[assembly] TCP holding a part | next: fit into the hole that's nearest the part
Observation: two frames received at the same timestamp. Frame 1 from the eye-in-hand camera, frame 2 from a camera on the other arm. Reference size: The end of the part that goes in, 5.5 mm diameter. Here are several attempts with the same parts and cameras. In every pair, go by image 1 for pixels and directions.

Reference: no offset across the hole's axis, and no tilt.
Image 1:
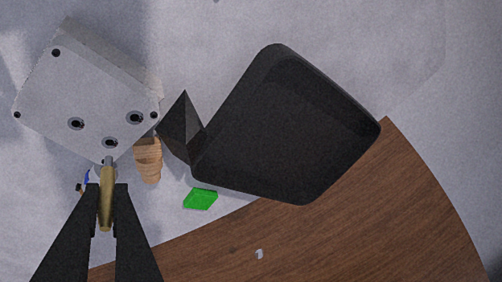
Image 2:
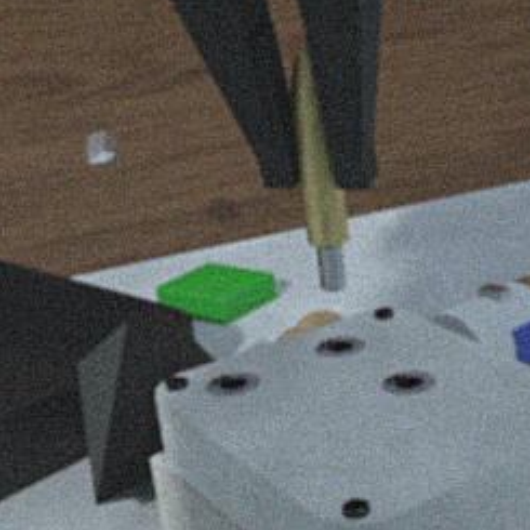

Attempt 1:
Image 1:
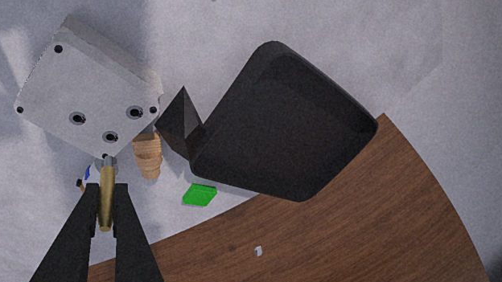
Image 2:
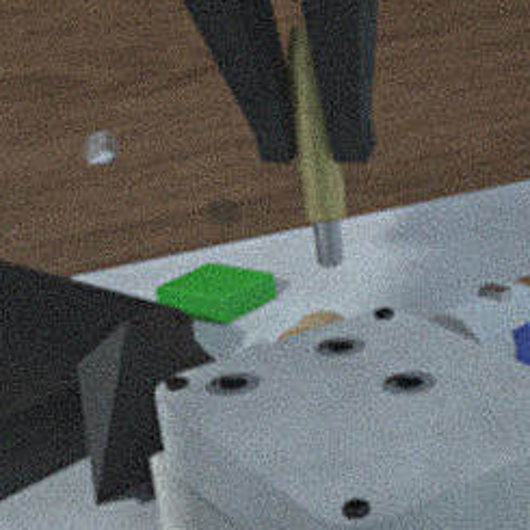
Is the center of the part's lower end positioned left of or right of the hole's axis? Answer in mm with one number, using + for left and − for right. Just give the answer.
0
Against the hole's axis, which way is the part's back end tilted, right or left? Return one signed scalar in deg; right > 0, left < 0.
0
